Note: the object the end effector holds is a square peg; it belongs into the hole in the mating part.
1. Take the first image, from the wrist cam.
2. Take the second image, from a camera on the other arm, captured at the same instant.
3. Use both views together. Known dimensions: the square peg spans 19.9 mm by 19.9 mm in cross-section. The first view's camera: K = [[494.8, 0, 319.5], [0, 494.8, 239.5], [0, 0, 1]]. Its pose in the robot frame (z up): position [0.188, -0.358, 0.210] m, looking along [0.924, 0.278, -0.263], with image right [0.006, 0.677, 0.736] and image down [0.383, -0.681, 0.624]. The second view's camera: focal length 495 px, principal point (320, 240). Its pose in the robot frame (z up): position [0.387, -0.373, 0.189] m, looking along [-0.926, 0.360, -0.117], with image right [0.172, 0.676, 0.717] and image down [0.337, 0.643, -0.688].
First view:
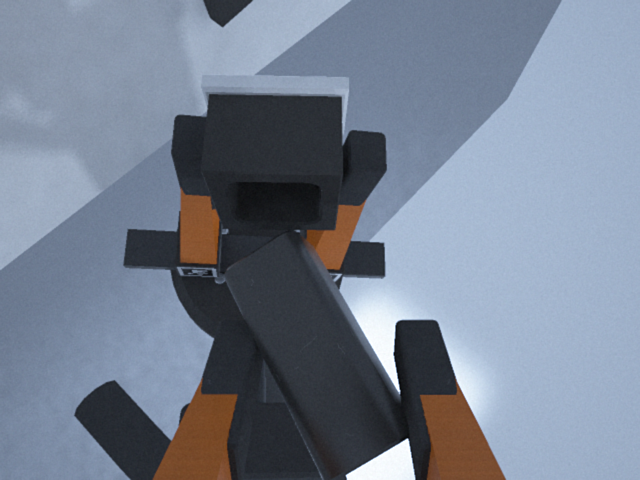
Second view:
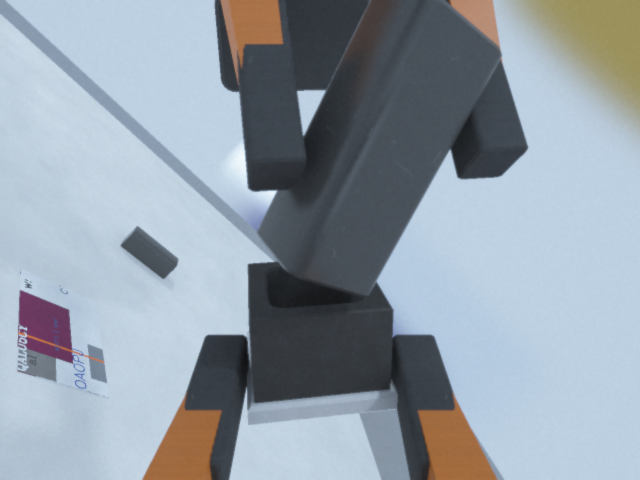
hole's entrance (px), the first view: (276, 205)
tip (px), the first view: (270, 259)
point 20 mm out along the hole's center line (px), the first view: (272, 289)
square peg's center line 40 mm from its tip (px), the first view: (353, 413)
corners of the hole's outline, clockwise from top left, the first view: (224, 182), (321, 184), (319, 224), (237, 223)
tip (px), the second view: (310, 265)
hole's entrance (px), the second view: (313, 283)
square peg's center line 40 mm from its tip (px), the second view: (411, 72)
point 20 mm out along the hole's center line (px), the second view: (311, 195)
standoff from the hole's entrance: 9.1 mm
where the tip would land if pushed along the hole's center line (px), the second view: (311, 306)
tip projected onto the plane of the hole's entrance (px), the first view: (271, 225)

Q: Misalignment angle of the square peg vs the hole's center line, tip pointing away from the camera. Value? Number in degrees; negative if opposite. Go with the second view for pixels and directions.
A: -7

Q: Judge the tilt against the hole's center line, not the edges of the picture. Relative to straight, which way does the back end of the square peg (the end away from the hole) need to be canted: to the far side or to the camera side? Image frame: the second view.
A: Camera side

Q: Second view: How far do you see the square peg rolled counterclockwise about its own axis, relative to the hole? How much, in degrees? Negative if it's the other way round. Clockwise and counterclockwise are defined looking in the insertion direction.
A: 19

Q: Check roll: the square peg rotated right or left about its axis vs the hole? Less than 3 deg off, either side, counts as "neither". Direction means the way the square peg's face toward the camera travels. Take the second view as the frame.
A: right

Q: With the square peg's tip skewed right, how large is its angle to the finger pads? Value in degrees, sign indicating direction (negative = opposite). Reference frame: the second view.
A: -29

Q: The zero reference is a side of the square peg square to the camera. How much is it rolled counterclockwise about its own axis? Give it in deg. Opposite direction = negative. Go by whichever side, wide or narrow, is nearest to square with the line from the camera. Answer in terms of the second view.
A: 35

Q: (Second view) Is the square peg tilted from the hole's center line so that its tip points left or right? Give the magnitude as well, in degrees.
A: left, 28 deg

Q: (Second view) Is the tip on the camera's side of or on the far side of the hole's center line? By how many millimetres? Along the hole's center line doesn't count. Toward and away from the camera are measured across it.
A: camera's side, 11.1 mm

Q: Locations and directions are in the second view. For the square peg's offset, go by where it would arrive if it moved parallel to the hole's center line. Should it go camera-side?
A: No.

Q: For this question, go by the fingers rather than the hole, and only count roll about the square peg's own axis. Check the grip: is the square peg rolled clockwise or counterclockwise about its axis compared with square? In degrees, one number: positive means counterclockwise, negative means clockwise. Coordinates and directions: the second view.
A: 17

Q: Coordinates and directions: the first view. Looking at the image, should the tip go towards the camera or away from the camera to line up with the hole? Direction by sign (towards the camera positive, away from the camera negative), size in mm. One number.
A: 11.1

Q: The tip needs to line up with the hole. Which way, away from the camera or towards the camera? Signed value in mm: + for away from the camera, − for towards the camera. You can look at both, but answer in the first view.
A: -11.1
